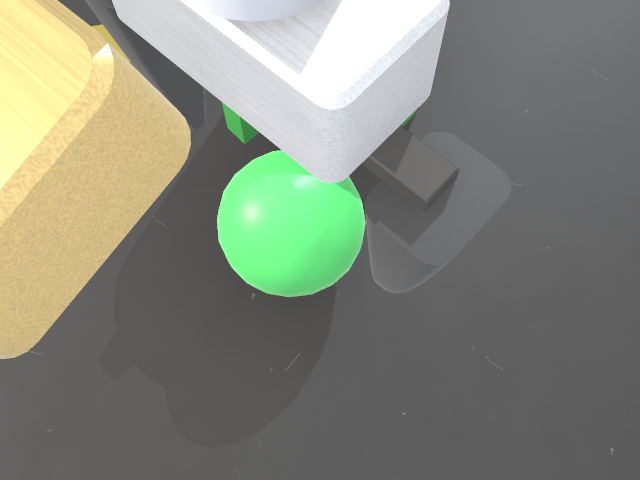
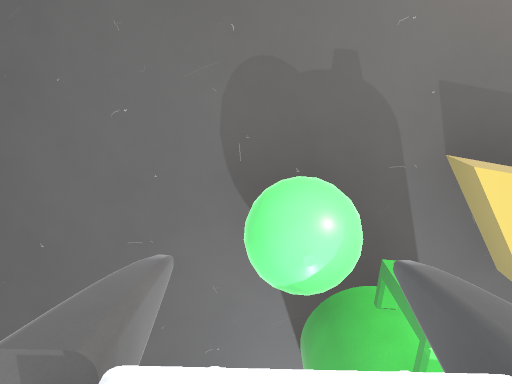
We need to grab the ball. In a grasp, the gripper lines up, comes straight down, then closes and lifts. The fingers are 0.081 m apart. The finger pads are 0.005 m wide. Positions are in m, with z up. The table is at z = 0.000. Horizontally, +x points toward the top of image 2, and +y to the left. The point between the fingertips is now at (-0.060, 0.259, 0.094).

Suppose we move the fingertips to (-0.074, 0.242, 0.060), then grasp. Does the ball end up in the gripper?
No.

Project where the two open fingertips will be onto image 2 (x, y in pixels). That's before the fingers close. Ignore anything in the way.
(226, 257) and (403, 261)
